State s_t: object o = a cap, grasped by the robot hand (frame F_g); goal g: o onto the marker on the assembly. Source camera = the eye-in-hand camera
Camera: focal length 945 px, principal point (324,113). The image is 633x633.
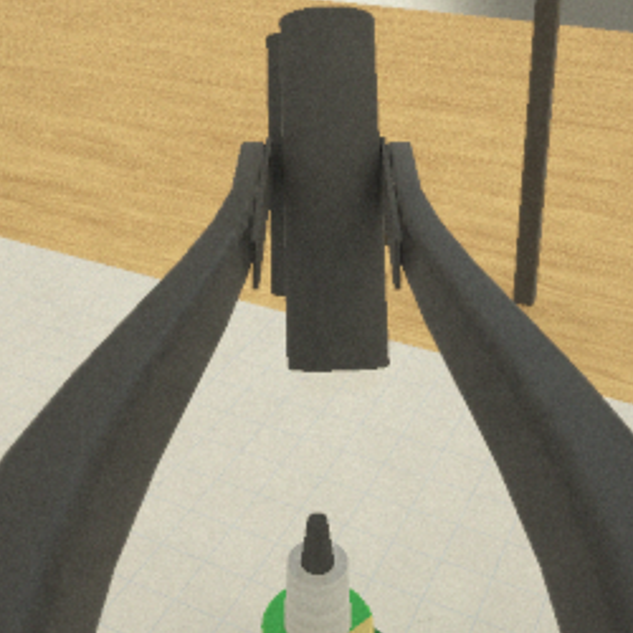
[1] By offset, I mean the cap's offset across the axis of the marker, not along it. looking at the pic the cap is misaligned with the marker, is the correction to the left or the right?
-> to the left
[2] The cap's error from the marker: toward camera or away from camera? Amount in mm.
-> Toward camera, 1.6 mm.
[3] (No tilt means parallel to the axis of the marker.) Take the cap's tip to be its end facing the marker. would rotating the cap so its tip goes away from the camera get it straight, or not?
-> yes
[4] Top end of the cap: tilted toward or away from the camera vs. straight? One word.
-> away
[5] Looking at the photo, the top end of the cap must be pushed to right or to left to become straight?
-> right
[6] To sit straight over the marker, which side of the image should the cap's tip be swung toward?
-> Left
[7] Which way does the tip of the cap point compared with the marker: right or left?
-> Right
